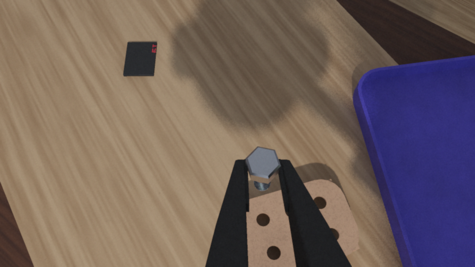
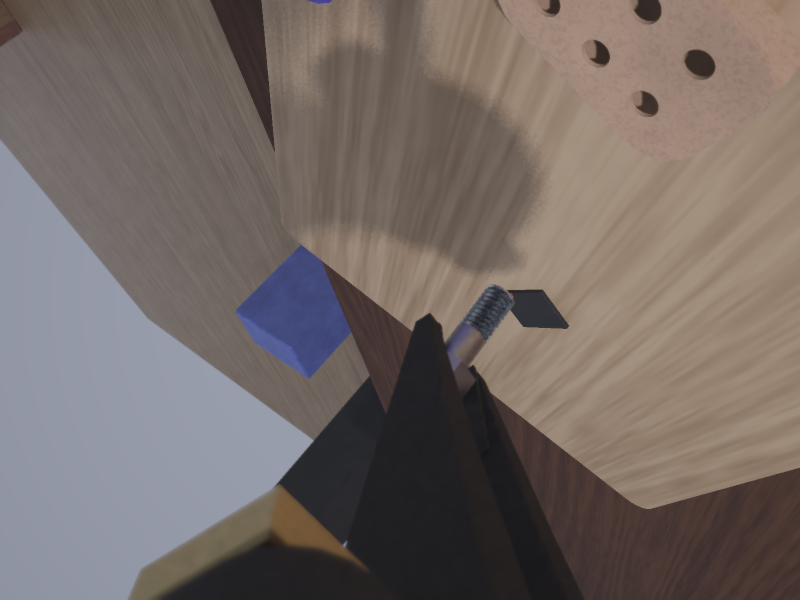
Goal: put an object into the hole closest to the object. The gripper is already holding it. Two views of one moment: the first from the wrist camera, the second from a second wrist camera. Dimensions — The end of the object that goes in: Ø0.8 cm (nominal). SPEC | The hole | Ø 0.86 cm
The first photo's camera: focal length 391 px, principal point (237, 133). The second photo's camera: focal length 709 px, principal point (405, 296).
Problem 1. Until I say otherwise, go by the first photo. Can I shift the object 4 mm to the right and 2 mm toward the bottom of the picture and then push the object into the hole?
Not yet. Swing the object's tail end 2° to the right, pivoting on its leading end. Then make that move, and guide it straight in.
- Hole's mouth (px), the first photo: (263, 219)
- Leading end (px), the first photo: (262, 183)
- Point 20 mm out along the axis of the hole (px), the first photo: (264, 212)
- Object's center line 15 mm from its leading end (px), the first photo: (262, 173)
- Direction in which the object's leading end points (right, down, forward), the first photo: [0.05, 0.40, 0.91]
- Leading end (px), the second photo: (501, 294)
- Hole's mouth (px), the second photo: (643, 104)
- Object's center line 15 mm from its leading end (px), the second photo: (466, 341)
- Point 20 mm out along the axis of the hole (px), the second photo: (606, 149)
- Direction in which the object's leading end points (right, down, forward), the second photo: [0.59, -0.72, 0.37]
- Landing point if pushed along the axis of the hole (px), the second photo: (645, 117)
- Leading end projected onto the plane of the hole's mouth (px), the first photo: (256, 216)
